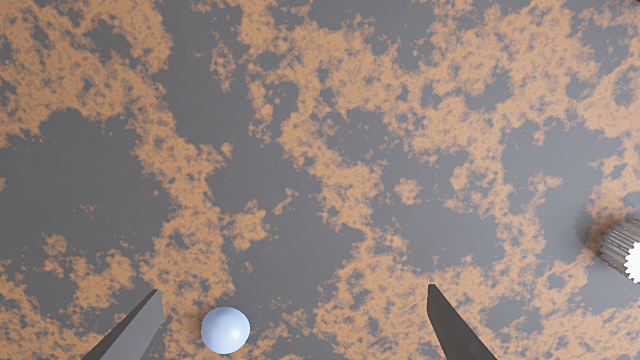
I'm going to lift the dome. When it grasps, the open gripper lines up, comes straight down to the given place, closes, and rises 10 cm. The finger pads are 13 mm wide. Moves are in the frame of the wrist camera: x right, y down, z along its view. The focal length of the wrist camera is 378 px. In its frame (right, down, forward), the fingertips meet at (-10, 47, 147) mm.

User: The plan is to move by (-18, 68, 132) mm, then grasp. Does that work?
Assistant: No.
